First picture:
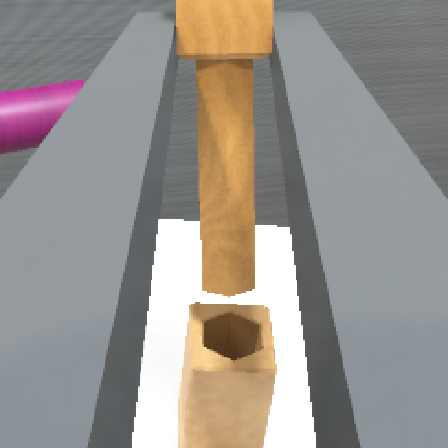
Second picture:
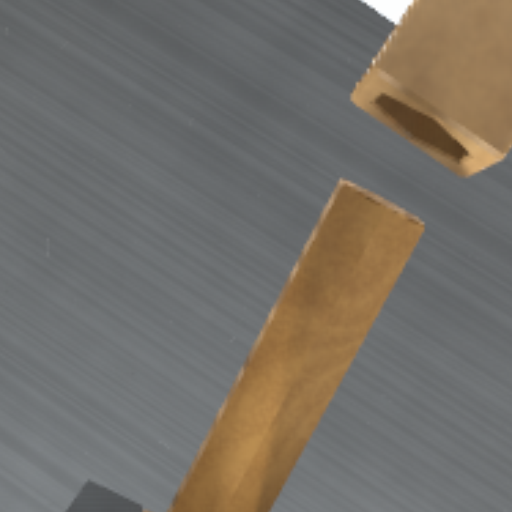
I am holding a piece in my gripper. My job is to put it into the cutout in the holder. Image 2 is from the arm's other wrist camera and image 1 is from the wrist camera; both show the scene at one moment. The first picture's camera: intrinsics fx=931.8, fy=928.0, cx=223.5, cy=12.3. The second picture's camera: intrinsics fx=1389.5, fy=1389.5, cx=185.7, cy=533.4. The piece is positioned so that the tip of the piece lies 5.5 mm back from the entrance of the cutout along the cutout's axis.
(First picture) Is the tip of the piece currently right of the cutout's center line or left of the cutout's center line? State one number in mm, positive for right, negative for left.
-1.6

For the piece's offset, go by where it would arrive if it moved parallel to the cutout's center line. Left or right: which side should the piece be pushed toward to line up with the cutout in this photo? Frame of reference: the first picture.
right

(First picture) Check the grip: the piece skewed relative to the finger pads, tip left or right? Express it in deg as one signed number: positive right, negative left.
+1.0

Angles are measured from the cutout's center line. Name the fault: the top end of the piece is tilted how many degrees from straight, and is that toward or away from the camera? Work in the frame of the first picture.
11.3 degrees away from the camera

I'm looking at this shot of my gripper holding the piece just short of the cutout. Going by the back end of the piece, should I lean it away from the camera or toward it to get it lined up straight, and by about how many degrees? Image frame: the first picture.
Toward the camera, 11.3°

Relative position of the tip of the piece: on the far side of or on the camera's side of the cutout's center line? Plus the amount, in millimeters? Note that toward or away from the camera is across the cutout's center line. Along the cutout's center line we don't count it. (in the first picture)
4.0 mm to the far side

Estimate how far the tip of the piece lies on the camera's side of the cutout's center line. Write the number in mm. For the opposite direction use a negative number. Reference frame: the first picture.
-4.0

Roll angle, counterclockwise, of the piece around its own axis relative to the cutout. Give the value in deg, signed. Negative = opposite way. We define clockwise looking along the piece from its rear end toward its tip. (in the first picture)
-2.3

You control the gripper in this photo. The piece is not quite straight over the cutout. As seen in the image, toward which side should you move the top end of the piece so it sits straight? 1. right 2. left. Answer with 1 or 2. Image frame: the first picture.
1

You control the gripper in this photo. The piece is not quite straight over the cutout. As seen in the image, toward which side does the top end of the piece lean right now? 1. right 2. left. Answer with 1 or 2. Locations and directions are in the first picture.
2
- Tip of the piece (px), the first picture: (228, 283)
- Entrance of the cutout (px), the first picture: (232, 334)
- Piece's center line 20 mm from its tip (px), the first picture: (226, 151)
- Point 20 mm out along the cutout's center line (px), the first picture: (249, 219)
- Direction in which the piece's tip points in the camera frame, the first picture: [0.02, 0.98, 0.21]
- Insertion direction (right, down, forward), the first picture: [-0.11, 0.91, 0.41]
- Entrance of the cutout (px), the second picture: (421, 129)
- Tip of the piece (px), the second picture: (383, 201)
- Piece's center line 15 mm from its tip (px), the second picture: (297, 361)
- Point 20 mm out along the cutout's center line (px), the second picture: (279, 344)
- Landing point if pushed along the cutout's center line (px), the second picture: (421, 143)
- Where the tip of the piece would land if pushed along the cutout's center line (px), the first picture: (224, 313)

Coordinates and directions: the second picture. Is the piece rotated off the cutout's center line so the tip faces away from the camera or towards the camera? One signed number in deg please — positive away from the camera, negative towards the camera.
-12.8

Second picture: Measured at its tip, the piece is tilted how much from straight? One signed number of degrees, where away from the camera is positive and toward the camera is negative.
-12.8°
